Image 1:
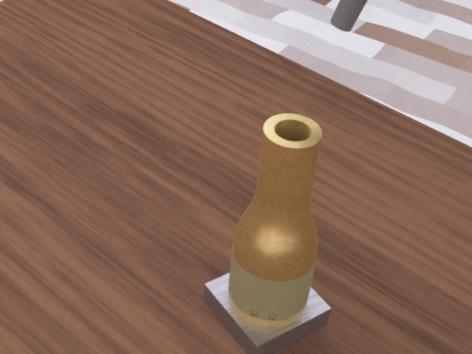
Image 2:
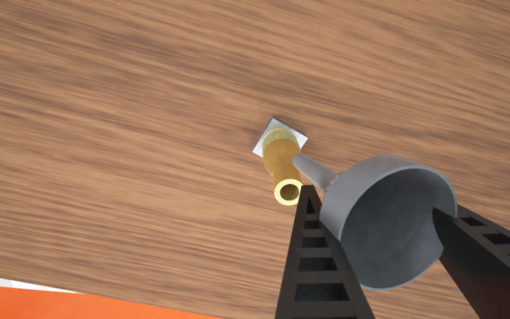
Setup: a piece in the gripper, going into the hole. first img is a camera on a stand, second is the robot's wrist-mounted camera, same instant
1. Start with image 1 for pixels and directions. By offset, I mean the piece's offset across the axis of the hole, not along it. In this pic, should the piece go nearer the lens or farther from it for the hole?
Nearer
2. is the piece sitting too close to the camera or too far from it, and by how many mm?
too far from the camera, 30.0 mm
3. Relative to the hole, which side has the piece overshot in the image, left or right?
Right
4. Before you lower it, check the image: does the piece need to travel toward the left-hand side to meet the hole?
Yes
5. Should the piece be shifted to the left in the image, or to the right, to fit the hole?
It should be shifted to the left.
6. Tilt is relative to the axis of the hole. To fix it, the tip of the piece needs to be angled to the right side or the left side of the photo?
It needs to be angled to the right side.
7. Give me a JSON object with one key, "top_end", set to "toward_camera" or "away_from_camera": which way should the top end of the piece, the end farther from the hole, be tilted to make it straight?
{"top_end": "toward_camera"}
